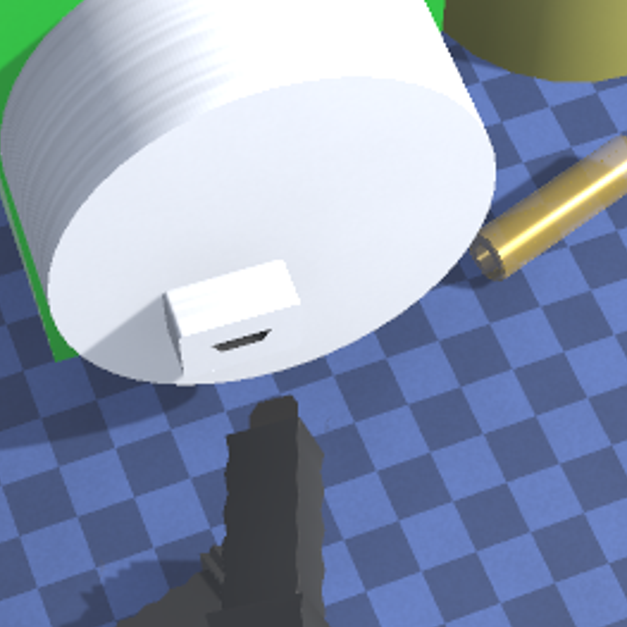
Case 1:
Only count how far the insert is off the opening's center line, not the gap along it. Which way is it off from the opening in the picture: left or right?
Right
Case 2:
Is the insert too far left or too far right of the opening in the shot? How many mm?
Right, 1.3 mm
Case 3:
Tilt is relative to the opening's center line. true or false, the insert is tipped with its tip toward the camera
false
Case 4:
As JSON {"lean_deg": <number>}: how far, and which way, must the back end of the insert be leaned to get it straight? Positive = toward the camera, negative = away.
{"lean_deg": -12}
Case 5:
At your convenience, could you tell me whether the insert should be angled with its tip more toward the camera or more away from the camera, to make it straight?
Toward
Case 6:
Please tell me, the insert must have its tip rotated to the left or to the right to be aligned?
To the left.
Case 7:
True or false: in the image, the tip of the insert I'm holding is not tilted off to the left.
True
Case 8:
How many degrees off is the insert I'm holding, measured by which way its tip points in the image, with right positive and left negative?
17°
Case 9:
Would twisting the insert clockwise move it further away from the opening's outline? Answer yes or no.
No
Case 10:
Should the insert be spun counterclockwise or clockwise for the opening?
Clockwise
